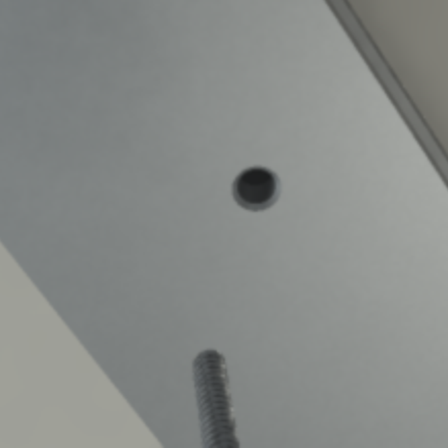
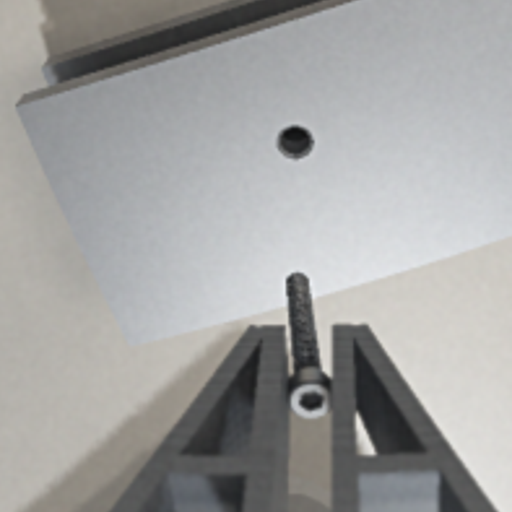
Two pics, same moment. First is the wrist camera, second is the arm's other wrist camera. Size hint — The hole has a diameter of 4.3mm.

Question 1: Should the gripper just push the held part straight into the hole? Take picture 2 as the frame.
Not yet. Tilt the held part's rear end 3° left and 5° away from the camera, pivoting on its tip. Shift the held part 5 mm towards the camera. Then slide it straight in.
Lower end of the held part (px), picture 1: (208, 362)
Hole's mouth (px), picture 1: (256, 188)
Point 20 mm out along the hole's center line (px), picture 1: (263, 285)
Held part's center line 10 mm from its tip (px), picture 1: (219, 437)
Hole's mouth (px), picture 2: (295, 142)
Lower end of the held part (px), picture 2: (297, 282)
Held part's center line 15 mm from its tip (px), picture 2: (304, 343)
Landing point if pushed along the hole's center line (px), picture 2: (296, 175)
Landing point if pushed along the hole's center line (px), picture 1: (209, 202)

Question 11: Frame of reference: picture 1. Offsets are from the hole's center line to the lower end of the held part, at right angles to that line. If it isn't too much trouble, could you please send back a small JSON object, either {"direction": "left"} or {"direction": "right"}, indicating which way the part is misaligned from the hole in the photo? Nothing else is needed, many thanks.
{"direction": "left"}

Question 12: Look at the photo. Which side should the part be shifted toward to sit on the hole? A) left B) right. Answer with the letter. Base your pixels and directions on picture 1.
B
